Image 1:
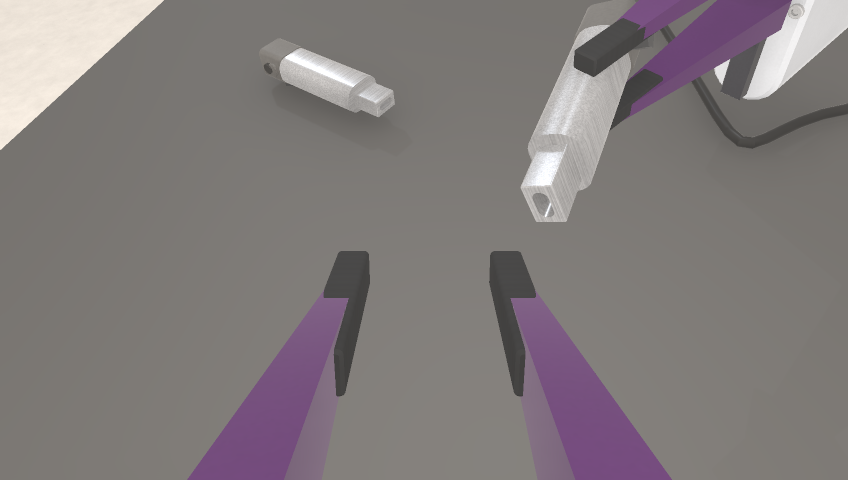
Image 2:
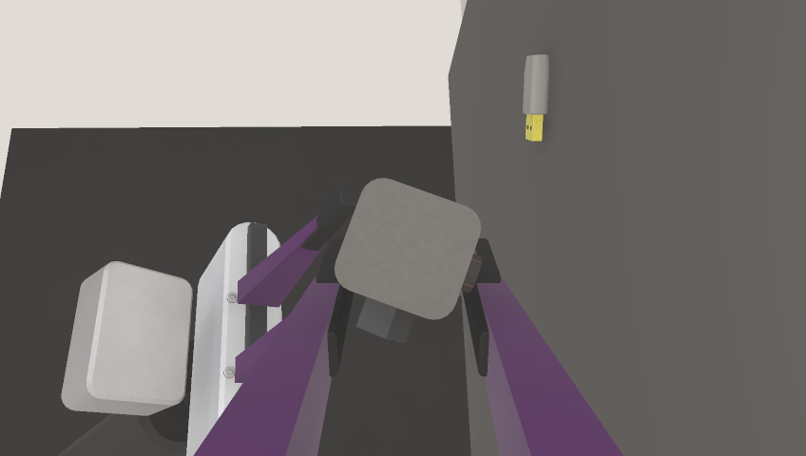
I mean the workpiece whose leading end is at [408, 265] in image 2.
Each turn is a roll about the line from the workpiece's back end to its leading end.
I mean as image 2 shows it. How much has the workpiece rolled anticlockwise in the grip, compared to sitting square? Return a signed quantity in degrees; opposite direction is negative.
-19.8

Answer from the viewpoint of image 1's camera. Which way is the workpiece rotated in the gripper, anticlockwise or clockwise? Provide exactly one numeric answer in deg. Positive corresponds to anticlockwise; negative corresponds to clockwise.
19.8

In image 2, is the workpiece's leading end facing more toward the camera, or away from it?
Away
